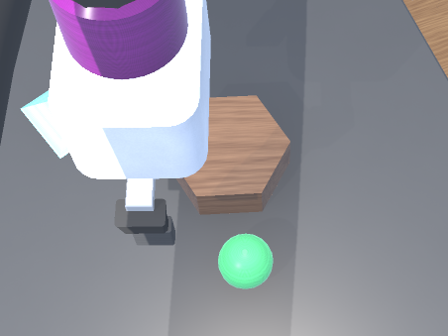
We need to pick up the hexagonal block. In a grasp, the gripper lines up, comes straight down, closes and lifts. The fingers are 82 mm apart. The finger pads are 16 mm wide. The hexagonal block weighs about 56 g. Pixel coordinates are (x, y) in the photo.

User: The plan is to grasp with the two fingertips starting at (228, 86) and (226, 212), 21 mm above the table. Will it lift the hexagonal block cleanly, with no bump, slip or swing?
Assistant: Yes
